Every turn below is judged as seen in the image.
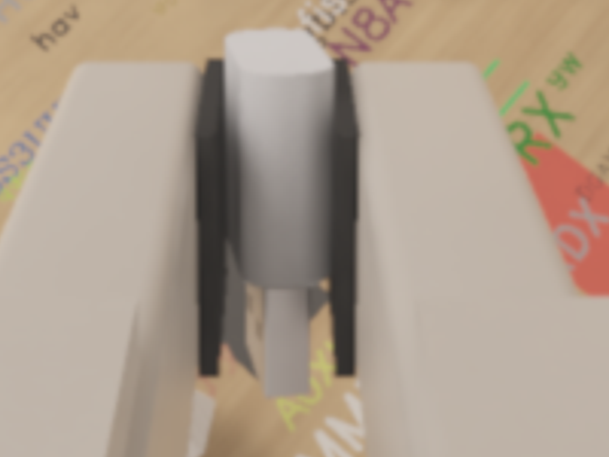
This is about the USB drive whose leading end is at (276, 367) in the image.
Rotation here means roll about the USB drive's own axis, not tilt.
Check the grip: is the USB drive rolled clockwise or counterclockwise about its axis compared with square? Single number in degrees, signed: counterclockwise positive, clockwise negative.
10
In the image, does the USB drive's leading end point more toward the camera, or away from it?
Away
